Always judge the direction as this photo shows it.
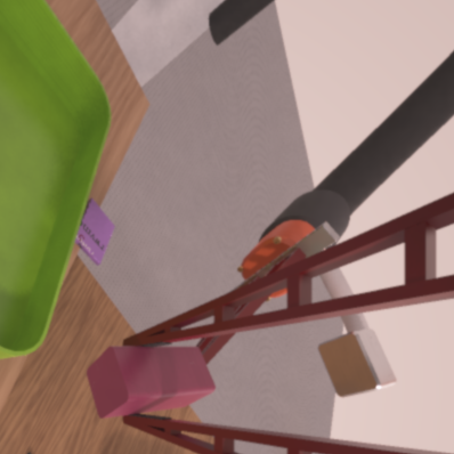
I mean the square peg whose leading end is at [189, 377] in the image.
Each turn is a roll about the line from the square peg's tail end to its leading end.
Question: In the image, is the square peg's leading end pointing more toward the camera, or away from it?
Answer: Away

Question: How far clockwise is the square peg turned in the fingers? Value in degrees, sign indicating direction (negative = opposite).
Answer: -24
